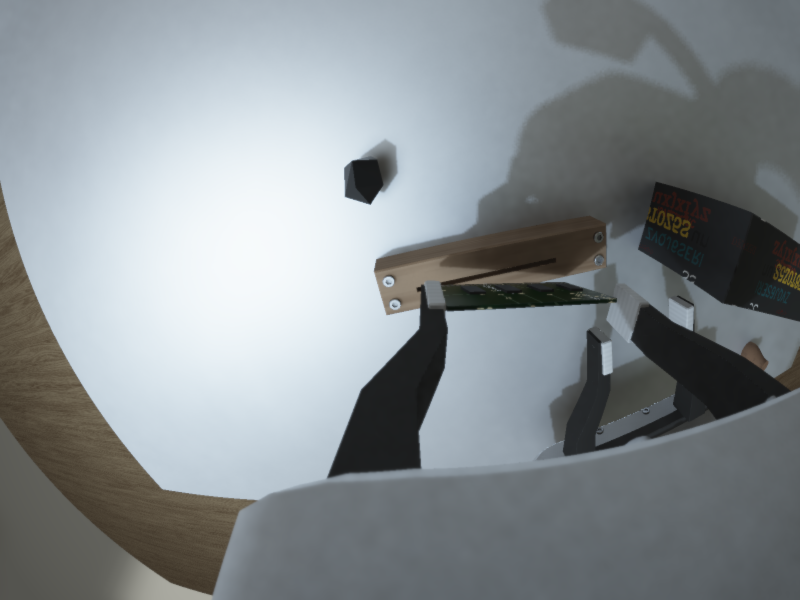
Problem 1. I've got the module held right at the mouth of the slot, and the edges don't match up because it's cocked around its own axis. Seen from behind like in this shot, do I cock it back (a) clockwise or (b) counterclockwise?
b
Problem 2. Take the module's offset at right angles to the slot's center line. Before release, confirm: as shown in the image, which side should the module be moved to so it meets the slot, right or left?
Left
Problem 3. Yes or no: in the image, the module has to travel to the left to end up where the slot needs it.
Yes
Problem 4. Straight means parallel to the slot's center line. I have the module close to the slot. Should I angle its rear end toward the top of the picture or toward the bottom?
Bottom
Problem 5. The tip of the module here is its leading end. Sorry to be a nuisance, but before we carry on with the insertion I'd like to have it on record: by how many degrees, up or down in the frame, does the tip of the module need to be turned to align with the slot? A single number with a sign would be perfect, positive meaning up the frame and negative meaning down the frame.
+14°
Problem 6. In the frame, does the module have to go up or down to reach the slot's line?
It has to go up in the frame.
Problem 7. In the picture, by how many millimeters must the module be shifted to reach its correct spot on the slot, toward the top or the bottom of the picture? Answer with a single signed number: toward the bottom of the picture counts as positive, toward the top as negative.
-0.7 mm
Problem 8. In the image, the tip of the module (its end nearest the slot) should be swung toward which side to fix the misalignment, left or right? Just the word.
right
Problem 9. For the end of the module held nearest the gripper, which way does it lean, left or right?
right
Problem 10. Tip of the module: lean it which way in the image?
Right
